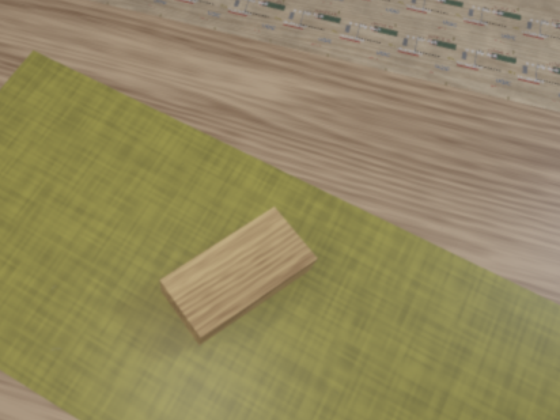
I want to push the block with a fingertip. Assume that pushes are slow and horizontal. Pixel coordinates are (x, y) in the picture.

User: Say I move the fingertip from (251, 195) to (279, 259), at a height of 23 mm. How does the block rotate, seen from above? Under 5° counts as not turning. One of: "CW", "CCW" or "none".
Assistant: CW
